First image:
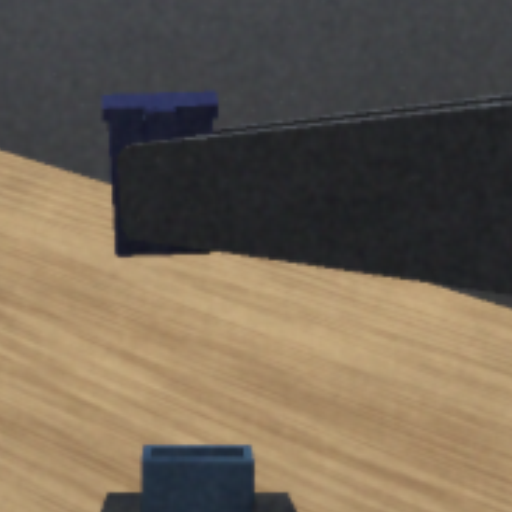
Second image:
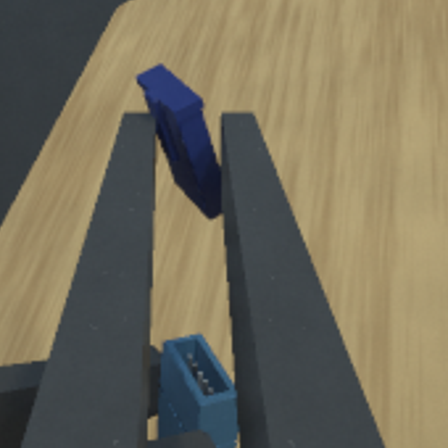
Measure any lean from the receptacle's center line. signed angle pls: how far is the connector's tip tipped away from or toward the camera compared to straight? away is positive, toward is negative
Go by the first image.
+20°

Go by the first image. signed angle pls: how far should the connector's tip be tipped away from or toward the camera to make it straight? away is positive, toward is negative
-20°

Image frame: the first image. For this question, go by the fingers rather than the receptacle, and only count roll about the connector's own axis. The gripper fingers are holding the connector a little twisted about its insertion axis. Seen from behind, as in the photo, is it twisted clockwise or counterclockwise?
Counterclockwise

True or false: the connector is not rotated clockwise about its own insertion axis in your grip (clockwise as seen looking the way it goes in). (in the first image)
True

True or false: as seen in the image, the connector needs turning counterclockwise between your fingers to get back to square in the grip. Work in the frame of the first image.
False

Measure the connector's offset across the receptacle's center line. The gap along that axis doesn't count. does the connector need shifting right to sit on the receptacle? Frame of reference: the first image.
yes
